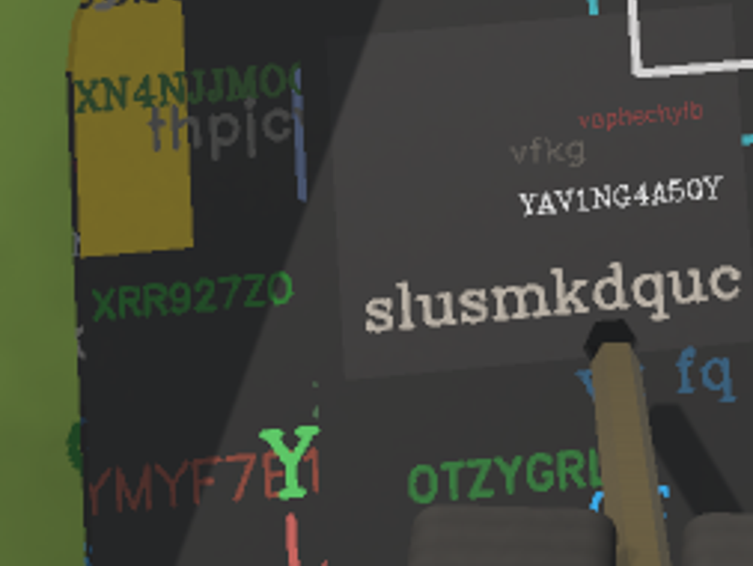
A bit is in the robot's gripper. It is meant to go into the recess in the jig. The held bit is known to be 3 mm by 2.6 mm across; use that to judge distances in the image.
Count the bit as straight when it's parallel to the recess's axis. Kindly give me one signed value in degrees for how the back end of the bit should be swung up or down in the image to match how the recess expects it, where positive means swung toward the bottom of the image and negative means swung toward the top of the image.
-7°

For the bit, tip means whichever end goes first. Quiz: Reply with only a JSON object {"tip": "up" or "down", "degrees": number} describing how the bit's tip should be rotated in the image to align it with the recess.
{"tip": "down", "degrees": 7}

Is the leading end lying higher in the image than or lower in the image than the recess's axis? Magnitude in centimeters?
0.0 cm

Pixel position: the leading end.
[615, 362]

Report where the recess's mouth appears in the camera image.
[611, 345]

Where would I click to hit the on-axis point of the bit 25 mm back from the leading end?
[635, 528]

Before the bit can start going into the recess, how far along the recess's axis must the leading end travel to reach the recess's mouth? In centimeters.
Unclear when looking along the axis: probably 0 to 1 cm. A look from the side would settle it.

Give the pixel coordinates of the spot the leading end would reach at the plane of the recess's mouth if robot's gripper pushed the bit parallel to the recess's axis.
[612, 346]

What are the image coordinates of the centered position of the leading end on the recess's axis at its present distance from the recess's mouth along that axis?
[613, 362]
